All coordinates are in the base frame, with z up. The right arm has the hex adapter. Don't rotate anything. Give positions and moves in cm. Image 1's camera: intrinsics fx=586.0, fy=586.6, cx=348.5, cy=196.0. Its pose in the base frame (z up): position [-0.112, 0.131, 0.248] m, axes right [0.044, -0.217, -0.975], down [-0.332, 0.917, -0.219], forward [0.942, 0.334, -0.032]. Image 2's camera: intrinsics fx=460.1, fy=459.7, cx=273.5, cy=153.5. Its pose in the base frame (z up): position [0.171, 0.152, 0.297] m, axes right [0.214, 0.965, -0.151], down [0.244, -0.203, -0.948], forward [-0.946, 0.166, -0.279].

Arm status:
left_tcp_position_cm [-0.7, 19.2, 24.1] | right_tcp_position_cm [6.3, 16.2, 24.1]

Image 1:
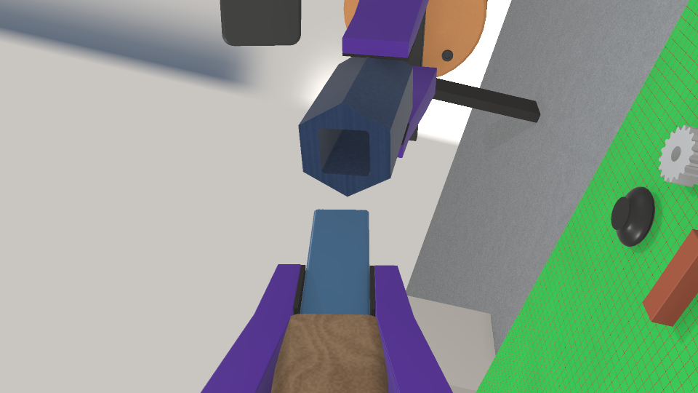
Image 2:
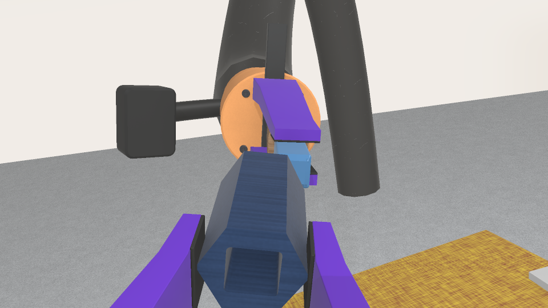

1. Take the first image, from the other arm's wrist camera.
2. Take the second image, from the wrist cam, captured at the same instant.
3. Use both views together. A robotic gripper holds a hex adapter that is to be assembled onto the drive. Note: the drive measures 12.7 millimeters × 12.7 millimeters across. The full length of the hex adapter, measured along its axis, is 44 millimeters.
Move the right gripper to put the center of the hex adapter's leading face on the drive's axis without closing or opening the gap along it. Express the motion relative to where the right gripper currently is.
[0.2, 1.1, -0.2]
